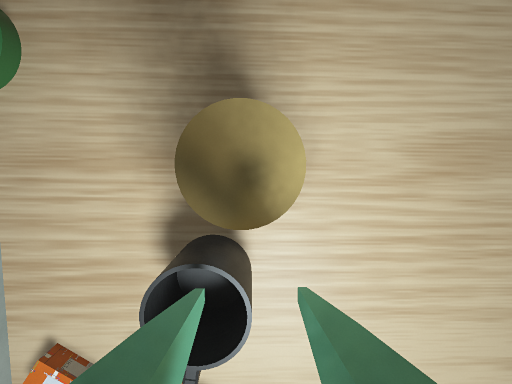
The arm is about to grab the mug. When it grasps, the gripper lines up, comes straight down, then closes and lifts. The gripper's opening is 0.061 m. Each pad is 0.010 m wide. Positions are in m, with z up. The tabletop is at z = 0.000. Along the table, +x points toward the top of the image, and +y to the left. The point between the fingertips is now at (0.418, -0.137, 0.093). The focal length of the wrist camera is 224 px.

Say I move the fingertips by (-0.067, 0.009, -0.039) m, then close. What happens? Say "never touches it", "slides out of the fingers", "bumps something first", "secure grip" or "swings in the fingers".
bumps something first

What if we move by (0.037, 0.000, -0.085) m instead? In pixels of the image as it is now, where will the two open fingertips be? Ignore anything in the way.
(221, 215) and (280, 215)

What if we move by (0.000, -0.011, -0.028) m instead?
(226, 275) and (304, 274)

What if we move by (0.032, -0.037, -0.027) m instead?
(259, 235) and (337, 234)

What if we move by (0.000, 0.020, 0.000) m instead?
(173, 295) and (266, 293)

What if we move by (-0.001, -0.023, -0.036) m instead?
(241, 272) and (315, 271)

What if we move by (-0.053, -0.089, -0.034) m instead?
(322, 332) and (394, 331)

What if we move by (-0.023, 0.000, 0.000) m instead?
(205, 328) and (296, 326)

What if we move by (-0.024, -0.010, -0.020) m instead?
(224, 310) and (305, 309)
